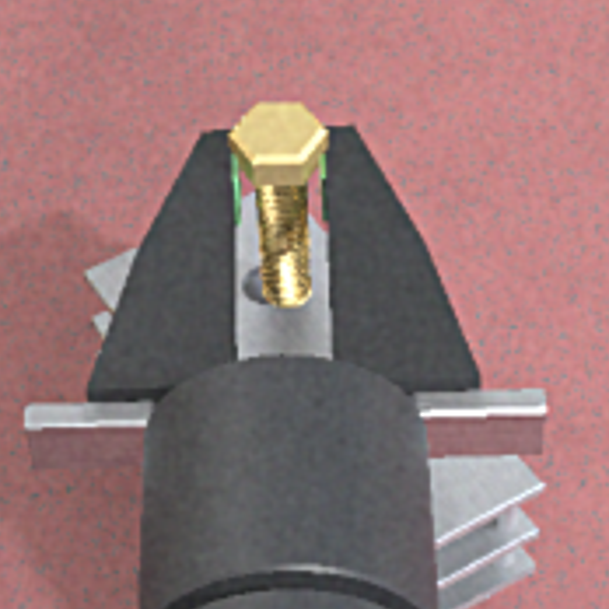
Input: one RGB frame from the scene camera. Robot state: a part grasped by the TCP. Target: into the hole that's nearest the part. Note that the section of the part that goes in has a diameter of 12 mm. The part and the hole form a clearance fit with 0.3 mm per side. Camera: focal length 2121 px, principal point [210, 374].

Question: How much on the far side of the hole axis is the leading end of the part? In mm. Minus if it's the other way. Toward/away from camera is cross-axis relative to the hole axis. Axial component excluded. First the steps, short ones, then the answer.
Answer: Tip at [286, 290], hole at [267, 284]
Gap along the axis ≈ 0.2 mm
Pushed straight in, it lands at [286, 291]
Its miss has a component of 7.7 px towards the camera
Scale that way ≈ 3.15 px/mm
Offset = 7.7 / 3.15 = 2.4 mm
Answer: -2.4
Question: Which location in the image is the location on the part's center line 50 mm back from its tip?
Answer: [278, 139]
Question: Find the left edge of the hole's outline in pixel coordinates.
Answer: [241, 286]
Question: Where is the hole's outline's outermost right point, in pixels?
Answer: [293, 283]
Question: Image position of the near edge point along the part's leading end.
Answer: [287, 308]
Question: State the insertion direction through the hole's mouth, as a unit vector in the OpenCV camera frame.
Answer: [0.06, 0.63, 0.78]
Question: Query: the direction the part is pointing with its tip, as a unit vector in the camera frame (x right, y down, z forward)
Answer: [0.07, 0.63, 0.77]
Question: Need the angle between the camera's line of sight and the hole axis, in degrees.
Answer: 41°
